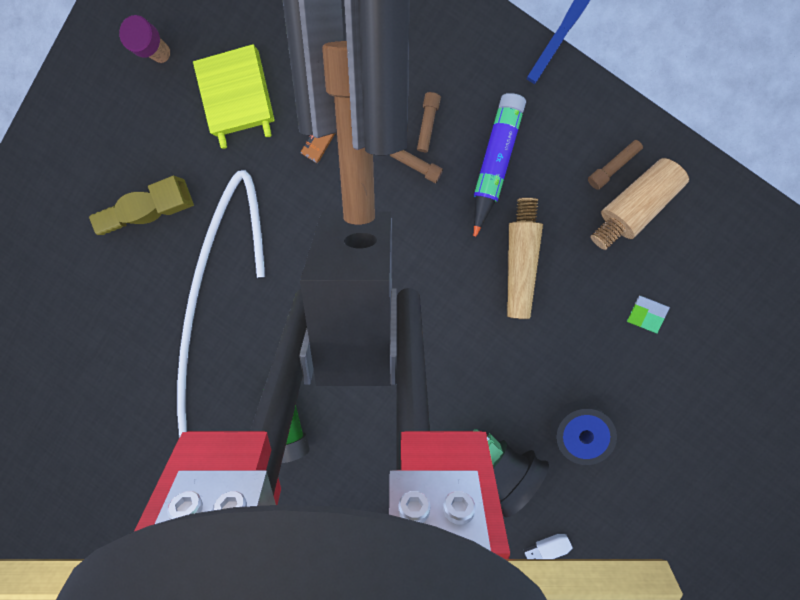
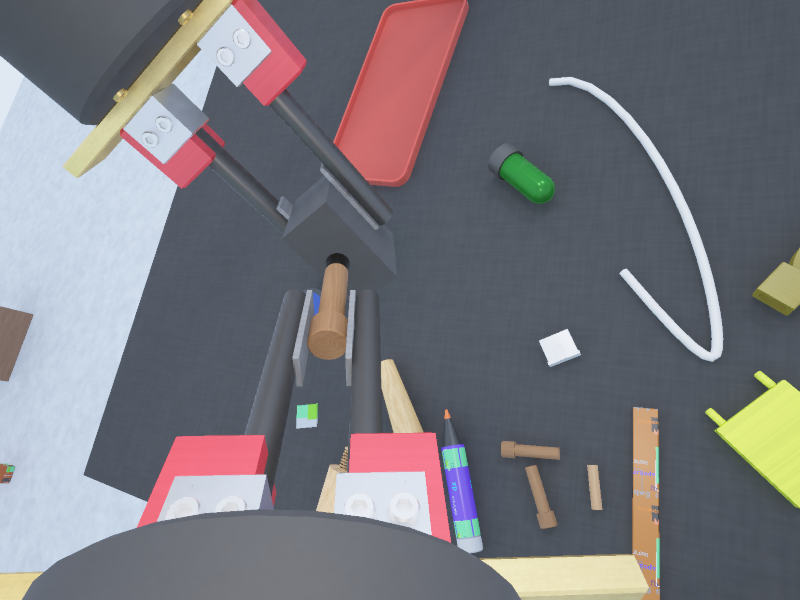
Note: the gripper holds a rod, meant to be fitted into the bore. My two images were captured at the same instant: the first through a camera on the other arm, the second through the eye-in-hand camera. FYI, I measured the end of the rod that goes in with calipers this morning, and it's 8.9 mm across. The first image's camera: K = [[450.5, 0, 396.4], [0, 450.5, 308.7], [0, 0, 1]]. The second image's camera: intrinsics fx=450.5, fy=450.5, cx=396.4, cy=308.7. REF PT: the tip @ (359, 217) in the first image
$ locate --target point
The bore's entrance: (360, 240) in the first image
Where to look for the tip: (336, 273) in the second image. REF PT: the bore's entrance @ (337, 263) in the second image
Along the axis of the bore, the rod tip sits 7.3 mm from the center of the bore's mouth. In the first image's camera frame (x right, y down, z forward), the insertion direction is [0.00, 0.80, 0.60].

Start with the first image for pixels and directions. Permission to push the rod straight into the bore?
Yes. It's lined up and straight, so push it straight in.
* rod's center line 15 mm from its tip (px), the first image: (356, 164)
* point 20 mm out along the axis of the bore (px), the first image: (356, 173)
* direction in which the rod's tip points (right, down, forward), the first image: [0.00, 0.80, 0.60]
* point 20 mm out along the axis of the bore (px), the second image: (334, 291)
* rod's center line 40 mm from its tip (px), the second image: (328, 339)
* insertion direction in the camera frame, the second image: [-0.05, -0.58, 0.82]
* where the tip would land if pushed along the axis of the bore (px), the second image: (337, 263)
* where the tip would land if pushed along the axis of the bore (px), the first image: (360, 240)
